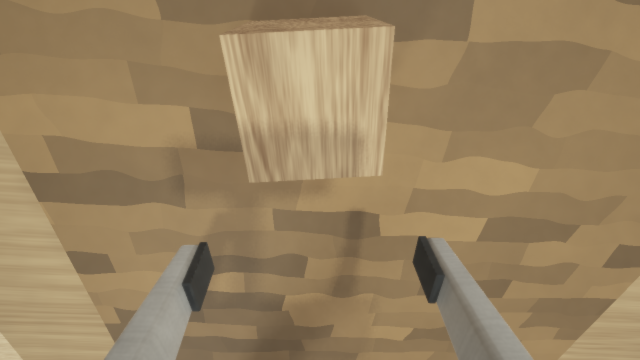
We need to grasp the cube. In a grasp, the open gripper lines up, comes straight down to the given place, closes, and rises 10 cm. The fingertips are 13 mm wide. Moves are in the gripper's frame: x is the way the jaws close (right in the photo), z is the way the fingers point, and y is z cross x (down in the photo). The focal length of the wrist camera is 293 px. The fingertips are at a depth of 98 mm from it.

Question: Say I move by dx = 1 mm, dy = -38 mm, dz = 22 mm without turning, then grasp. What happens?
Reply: The fingers miss it, and close on air.

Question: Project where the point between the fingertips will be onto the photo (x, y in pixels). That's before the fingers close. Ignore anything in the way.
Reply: (313, 119)

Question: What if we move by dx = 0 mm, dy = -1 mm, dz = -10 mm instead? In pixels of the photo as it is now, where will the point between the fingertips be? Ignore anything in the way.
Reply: (314, 273)

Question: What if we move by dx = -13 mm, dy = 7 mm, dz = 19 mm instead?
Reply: (280, 229)
